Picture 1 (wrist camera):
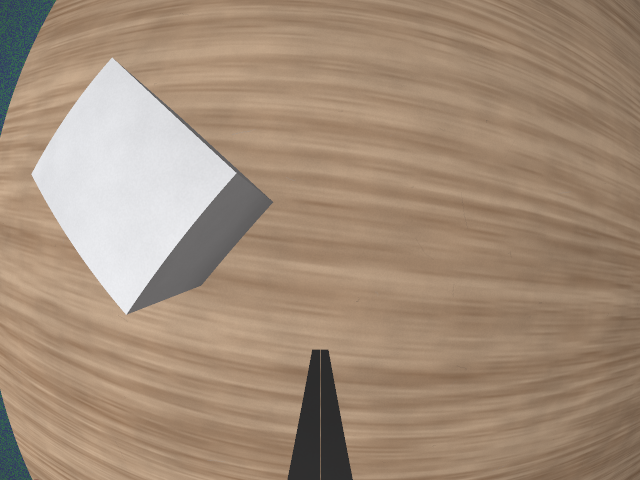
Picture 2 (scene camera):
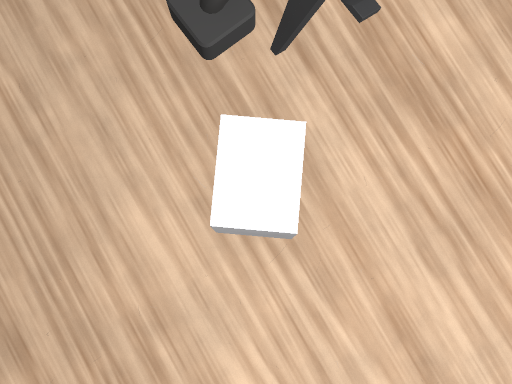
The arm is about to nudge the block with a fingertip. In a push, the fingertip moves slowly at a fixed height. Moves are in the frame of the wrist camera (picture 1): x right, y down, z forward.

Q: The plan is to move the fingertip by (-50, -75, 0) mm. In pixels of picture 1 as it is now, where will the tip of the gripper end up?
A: (210, 192)

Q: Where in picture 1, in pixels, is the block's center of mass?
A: (155, 186)

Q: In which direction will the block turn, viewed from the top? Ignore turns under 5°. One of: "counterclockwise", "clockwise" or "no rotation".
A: counterclockwise

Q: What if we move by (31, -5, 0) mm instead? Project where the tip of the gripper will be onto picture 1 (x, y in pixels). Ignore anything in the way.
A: (387, 344)

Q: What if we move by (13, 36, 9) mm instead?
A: (345, 410)

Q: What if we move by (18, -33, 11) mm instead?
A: (357, 282)
